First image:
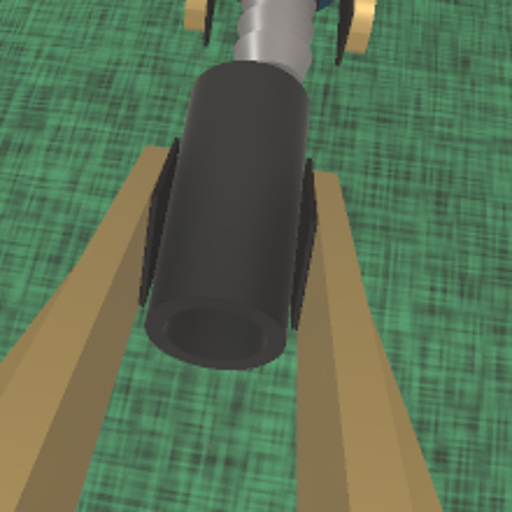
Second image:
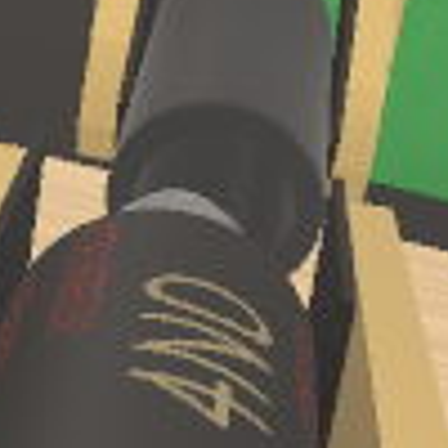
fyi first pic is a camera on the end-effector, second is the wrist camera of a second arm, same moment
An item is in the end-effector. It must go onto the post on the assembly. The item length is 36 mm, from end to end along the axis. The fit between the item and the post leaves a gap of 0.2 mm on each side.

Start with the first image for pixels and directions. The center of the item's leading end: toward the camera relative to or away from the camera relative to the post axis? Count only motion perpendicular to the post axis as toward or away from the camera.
Toward

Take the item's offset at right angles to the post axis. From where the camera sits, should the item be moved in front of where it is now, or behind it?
behind

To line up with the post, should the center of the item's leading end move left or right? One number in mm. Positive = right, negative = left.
2

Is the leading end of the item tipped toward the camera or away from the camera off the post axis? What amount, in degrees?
7.6° away

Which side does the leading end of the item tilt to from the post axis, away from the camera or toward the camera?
Away
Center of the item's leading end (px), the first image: [250, 101]
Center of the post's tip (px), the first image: [269, 80]
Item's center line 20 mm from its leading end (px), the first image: [232, 220]
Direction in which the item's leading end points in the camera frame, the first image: [0.12, -0.78, 0.61]
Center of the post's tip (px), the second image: [174, 249]
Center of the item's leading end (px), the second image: [214, 204]
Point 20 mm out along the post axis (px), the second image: [187, 169]
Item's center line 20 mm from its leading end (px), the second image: [232, 102]
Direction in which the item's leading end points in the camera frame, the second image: [-0.09, 0.44, -0.89]
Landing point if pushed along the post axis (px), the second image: [212, 228]
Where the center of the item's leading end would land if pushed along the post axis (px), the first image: [254, 69]

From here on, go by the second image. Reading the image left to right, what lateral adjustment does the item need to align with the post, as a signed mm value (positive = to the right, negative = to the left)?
-2 mm

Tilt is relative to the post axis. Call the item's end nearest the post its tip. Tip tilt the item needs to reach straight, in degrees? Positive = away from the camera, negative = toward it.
-7.6°

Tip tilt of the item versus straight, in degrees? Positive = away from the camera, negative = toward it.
+7.6°
